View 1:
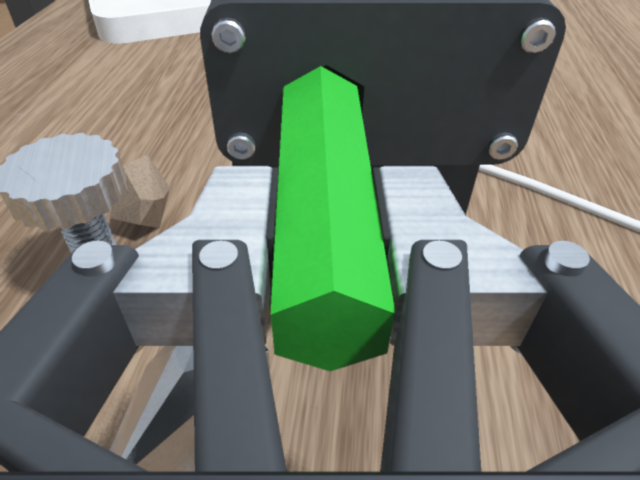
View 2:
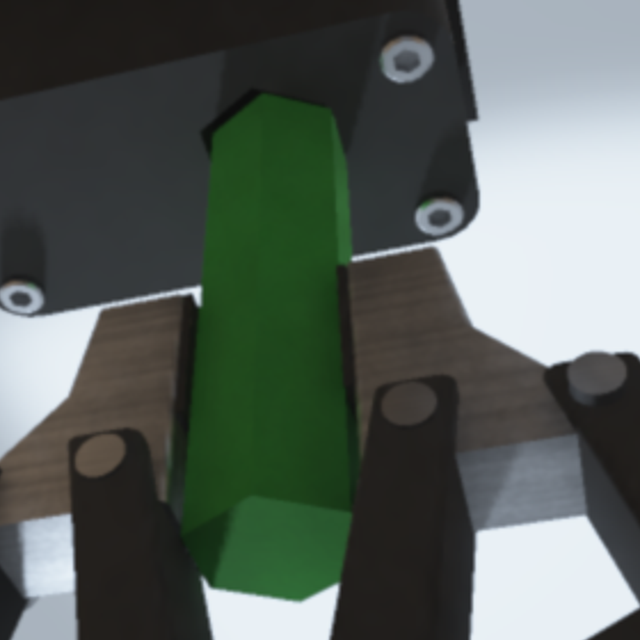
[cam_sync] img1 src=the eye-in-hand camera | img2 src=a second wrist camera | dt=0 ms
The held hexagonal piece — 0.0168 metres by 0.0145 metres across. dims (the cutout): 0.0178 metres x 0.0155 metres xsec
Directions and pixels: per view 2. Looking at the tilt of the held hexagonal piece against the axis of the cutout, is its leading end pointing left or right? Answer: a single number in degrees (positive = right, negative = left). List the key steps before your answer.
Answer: Leading end at (280, 149)
50 mm back along its center line: (277, 489)
If it were straight, that would be at (284, 488)
The difference has a component of 6.6 px left
At about 11.23 px/mm, that's 6.6 / 11.23 = 0.6 mm
Its back end leans asin(0.6 / 50) = 1° that way, so its leading end points right
Answer: 1
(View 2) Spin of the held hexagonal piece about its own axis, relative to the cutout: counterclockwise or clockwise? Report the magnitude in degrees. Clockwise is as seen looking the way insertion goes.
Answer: 0°
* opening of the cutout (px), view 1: (325, 106)
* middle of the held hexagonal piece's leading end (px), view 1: (320, 105)
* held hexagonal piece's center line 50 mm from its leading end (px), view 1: (329, 294)
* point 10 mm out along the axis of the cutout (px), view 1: (326, 132)
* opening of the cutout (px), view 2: (270, 147)
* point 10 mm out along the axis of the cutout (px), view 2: (271, 200)
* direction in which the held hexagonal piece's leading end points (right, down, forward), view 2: [0.01, -0.68, 0.73]
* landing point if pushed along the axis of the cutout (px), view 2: (280, 147)
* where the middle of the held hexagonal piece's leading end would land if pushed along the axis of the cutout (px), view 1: (320, 105)
